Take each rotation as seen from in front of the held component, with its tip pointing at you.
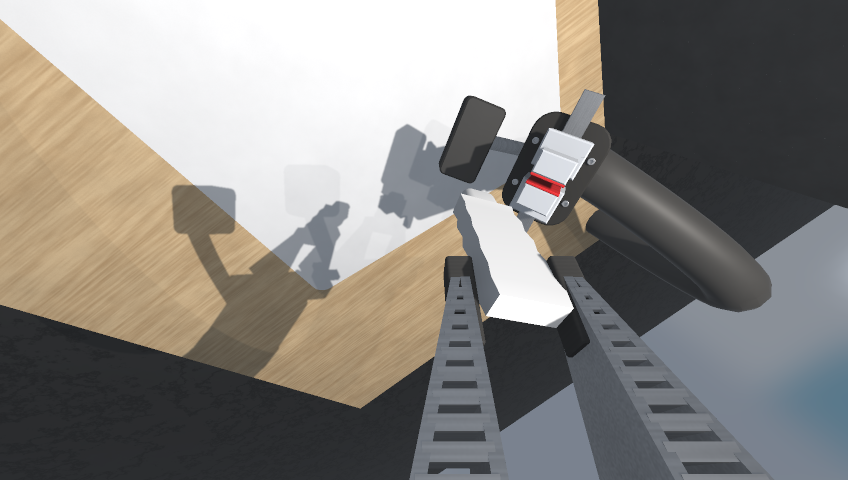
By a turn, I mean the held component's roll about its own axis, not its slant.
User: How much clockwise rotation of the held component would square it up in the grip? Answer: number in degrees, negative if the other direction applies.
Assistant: 17

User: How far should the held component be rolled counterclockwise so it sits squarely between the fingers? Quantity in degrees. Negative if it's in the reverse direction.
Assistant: -17
